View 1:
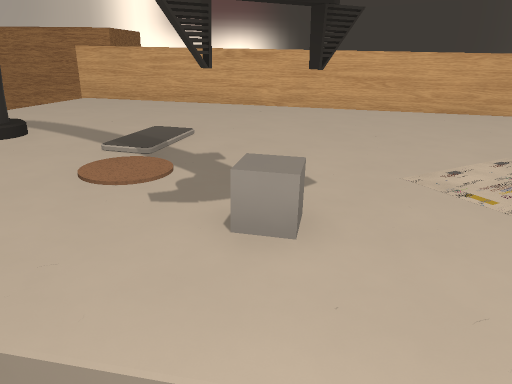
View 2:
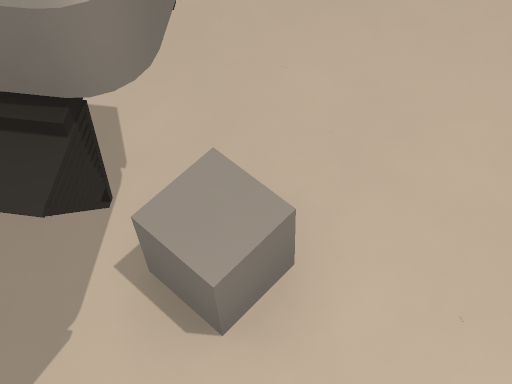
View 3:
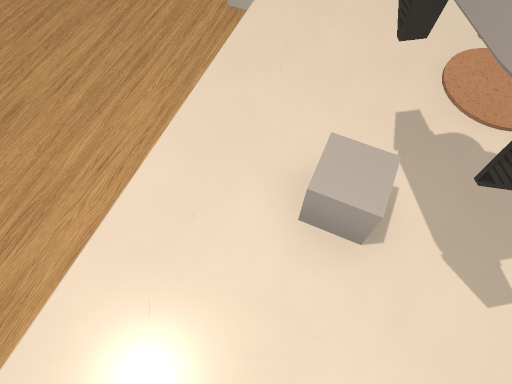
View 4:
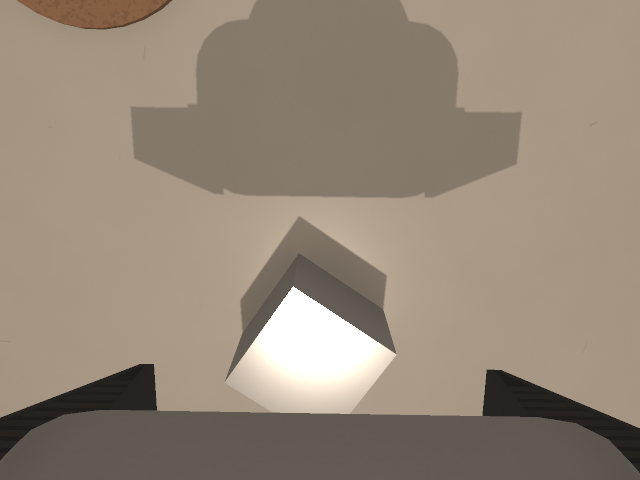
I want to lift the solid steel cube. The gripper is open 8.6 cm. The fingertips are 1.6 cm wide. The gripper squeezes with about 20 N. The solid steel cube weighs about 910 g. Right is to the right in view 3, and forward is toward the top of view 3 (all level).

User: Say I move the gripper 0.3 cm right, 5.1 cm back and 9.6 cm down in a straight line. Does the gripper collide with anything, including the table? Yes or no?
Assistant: Yes
